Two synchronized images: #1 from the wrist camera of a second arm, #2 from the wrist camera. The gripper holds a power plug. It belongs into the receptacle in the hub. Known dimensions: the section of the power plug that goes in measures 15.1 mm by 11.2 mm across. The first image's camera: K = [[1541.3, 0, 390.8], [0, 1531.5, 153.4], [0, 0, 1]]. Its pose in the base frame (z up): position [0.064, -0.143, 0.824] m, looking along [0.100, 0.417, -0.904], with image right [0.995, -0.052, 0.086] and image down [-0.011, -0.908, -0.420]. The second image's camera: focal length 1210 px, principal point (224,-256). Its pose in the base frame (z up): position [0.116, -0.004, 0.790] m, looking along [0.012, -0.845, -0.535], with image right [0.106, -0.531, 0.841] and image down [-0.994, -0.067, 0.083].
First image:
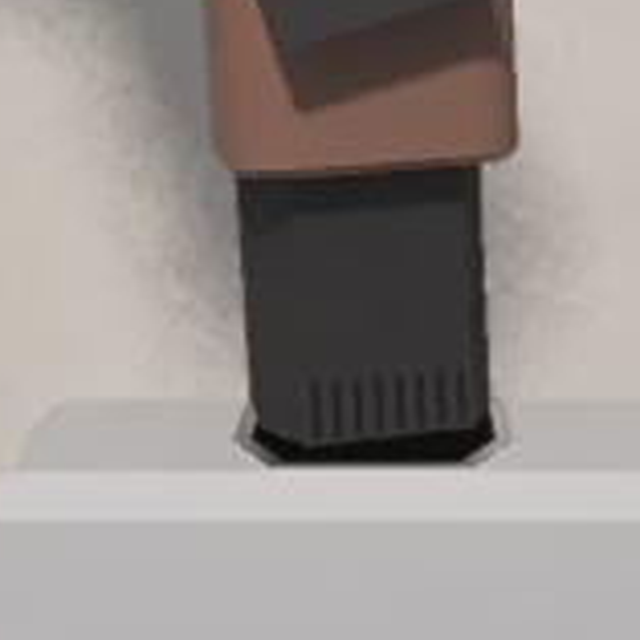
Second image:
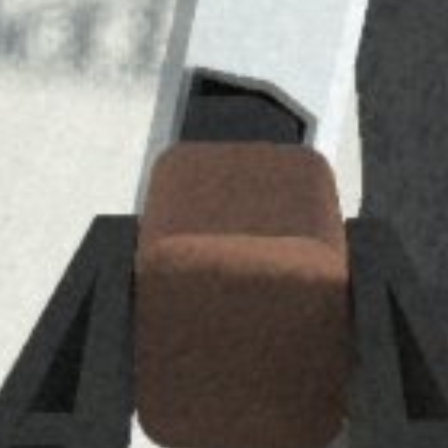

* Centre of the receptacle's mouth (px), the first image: (373,433)
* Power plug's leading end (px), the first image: (374,413)
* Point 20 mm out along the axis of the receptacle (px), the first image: (373,129)
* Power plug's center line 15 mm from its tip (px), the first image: (362,186)
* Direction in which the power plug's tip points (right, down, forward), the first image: [0.05, 0.99, 0.12]
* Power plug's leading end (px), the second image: (242,165)
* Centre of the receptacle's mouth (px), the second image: (242,161)
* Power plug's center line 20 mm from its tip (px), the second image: (241,251)
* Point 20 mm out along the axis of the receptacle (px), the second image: (241,234)
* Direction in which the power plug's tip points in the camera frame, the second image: [0.02, -0.04, 1.00]
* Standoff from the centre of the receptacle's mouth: 1 mm
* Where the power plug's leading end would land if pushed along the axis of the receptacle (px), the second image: (242,161)
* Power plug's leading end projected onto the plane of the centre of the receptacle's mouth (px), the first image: (374,434)
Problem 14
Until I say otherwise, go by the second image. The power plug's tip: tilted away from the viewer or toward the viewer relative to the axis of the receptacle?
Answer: Toward
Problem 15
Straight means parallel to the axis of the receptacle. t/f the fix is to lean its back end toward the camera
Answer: true
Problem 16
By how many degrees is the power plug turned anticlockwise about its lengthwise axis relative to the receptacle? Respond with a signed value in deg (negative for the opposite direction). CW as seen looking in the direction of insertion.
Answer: 11
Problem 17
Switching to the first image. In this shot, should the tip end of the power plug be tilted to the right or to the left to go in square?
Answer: It should be tilted to the left.
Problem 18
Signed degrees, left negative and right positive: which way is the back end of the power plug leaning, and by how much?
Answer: -3°
